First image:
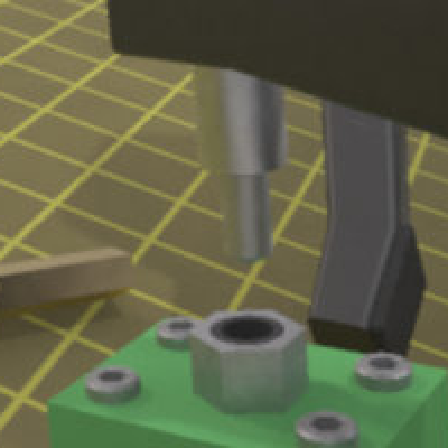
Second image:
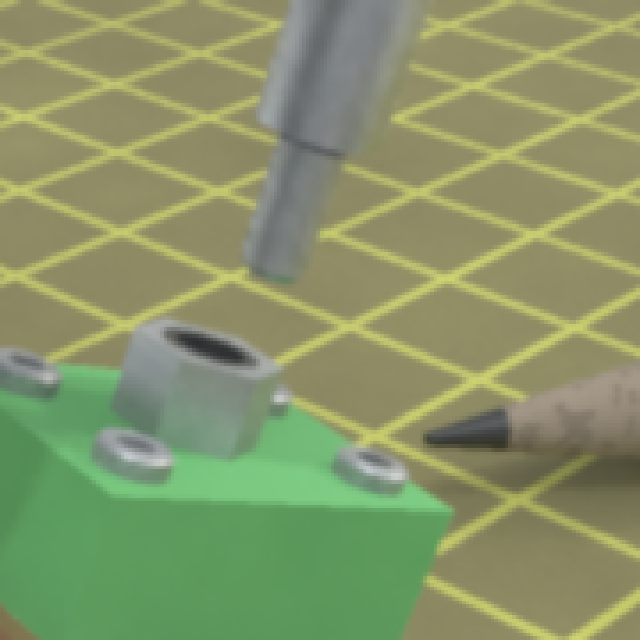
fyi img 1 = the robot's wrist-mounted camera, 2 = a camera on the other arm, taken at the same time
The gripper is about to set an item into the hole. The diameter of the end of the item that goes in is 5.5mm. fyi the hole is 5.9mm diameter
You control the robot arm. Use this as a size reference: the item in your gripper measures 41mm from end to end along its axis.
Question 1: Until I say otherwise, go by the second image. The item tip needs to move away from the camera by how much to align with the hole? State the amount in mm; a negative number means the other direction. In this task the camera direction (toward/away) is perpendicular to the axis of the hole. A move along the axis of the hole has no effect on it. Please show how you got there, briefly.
The second image: tip at [269, 275], hole at [210, 347]
The first image: tip at [249, 256], hole at [246, 329]
Let g be the gap along the axis, d the offset away from the second image's camera, and s the offset to the right in the second image
s ≈ 2.6 mm
In the second image it looks 6.6 mm out along the axis: 0.97 g + 0.24 d = 6.6
In the first image it looks 0.9 mm across the axis (right is positive): -0.94 d - 0.33 s = 0.9
Solving: g = 7.3 mm, d = -1.9 mm
Answer: +1.9
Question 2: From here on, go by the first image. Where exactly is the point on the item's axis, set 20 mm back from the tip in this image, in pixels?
[237, 83]
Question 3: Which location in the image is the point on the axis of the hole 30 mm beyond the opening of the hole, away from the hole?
[228, 65]
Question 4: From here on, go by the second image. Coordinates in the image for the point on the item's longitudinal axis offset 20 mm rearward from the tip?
[357, 13]
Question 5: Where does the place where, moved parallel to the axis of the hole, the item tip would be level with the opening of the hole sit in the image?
[239, 363]
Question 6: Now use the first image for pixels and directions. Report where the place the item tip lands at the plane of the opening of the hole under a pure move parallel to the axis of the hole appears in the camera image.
[253, 319]
